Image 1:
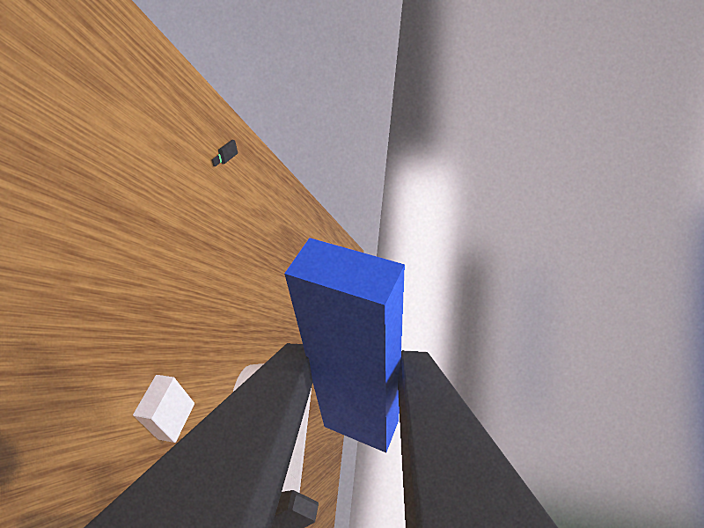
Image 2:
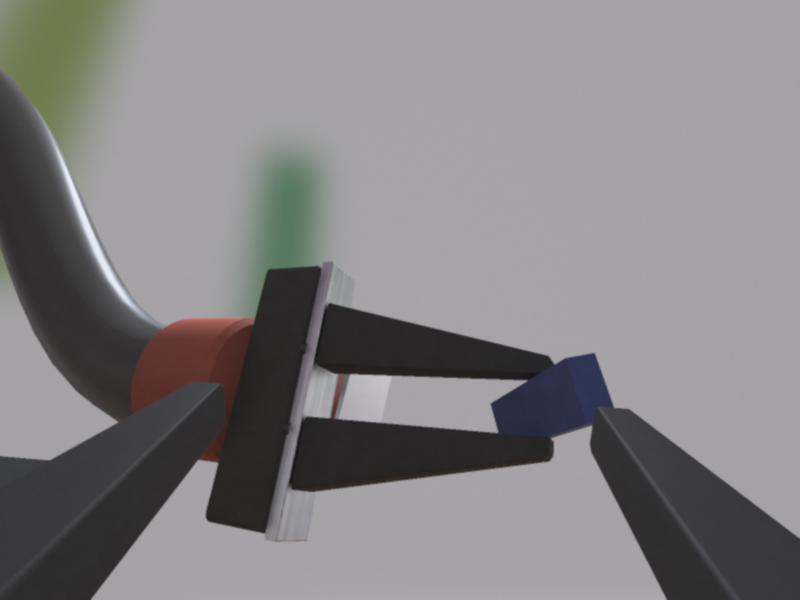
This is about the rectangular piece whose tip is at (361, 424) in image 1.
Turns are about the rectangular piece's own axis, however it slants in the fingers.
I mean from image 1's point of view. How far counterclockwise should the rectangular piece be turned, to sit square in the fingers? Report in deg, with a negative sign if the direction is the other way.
20
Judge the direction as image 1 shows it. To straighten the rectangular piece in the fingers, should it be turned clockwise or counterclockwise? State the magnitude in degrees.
counterclockwise, 20°
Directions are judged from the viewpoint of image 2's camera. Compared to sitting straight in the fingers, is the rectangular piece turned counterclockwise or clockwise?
counterclockwise
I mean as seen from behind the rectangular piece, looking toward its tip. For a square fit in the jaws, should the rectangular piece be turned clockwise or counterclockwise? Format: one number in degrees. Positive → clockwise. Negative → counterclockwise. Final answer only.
-20
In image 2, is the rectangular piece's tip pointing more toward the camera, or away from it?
toward
